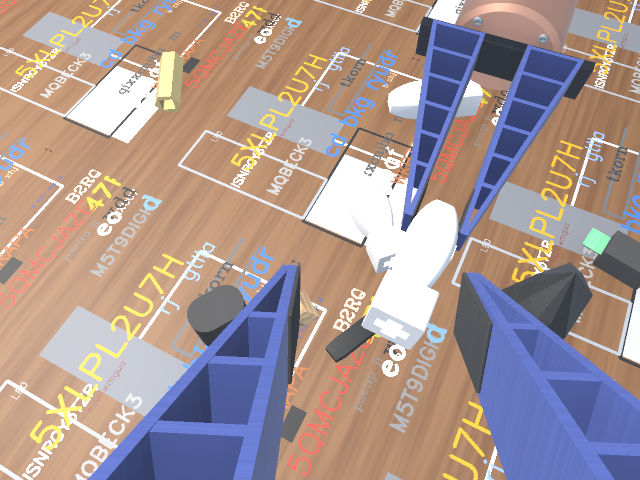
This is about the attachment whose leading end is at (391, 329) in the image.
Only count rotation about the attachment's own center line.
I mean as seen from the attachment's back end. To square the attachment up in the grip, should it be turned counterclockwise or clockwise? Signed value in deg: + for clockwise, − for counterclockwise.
6

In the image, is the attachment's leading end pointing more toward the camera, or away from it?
toward
